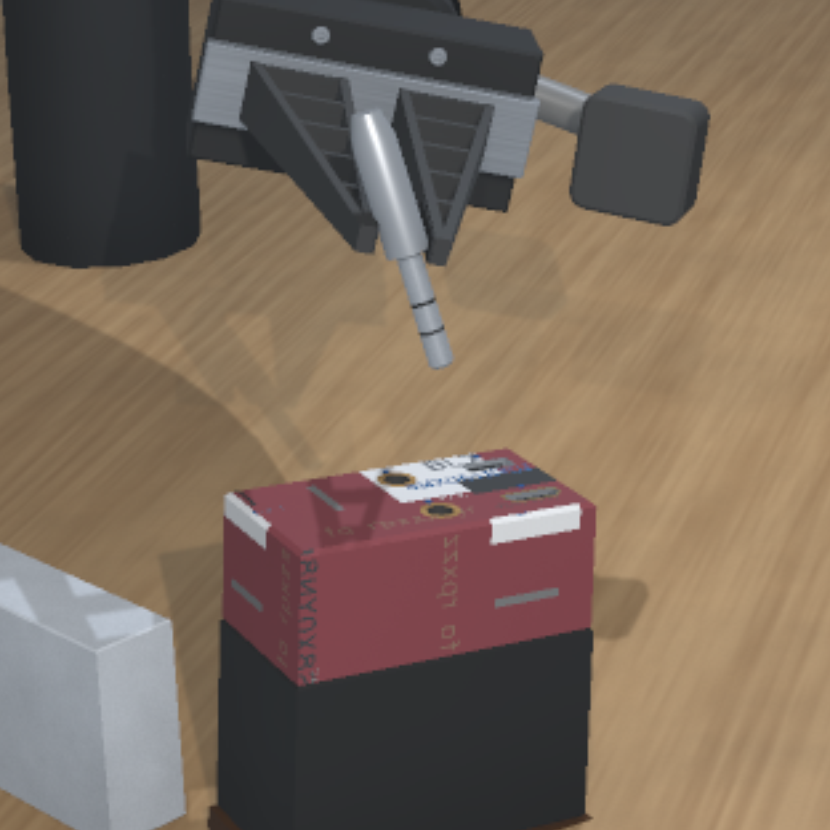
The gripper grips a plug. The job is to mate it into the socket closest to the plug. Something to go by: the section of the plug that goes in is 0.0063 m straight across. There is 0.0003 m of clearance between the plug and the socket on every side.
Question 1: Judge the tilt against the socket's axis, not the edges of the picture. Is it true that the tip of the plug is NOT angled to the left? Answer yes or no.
yes
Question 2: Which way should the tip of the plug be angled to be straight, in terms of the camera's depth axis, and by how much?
Away from the camera, 4°
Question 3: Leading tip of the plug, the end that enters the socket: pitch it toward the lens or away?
Away
